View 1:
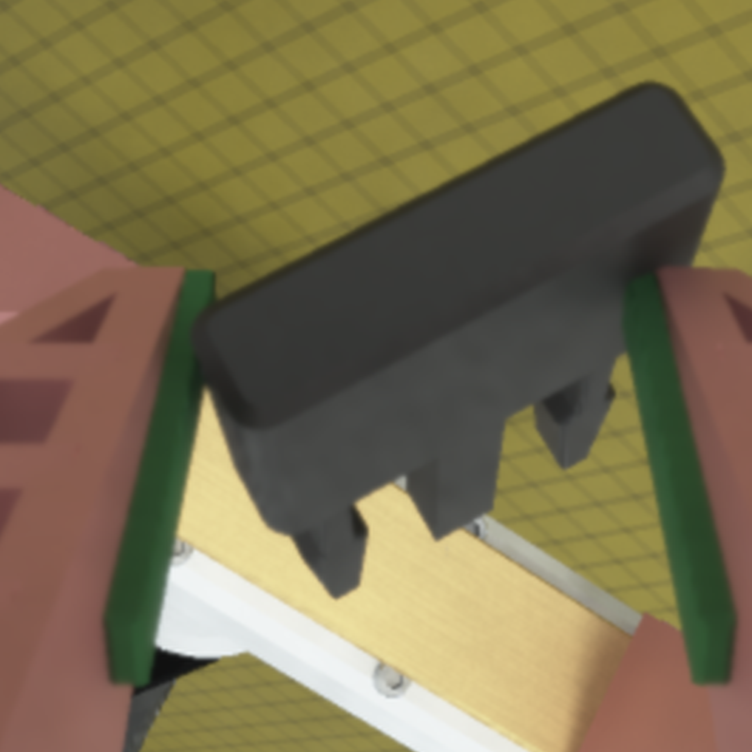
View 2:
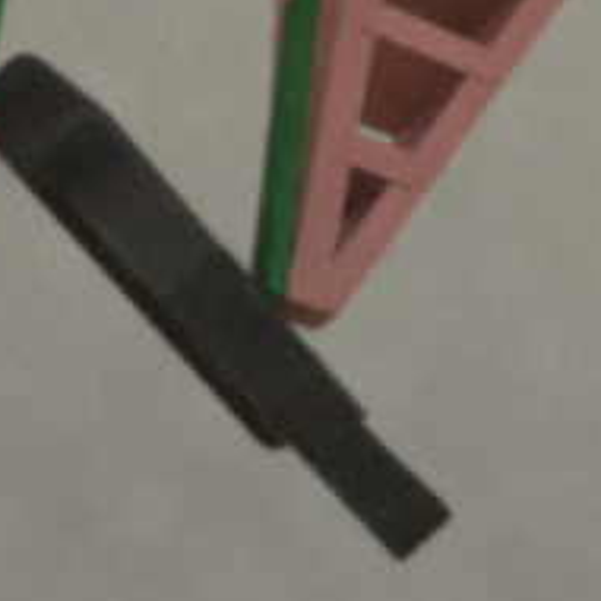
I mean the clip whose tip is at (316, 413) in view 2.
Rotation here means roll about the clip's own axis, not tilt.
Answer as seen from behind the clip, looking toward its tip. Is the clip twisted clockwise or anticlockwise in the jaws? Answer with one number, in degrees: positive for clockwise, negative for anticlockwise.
-30
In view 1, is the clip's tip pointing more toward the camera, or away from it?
Away
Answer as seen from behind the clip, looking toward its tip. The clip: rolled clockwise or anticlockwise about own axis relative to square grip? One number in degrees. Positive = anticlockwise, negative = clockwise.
30
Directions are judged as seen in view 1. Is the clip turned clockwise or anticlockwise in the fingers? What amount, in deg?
Anticlockwise, 30°
